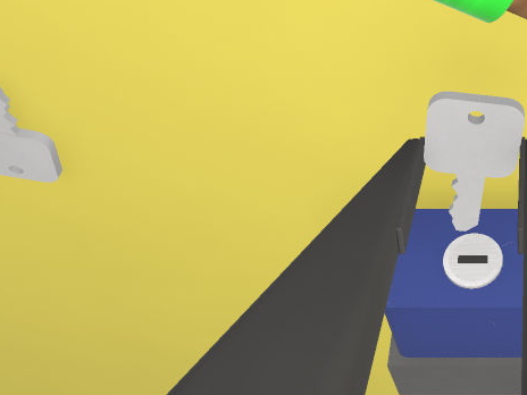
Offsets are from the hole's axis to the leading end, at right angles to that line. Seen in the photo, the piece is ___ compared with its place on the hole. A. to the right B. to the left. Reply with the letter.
B

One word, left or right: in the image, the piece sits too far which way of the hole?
left

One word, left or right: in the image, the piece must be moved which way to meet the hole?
right

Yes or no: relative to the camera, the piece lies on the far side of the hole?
No

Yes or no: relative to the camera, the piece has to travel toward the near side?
No

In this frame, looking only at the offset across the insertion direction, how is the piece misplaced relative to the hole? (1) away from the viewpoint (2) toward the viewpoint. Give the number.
2

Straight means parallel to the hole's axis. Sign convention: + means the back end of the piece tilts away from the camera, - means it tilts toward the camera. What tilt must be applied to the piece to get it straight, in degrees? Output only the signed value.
-11

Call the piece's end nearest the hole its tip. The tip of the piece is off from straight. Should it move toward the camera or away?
away

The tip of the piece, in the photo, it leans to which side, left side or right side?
left

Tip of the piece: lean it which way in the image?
Right
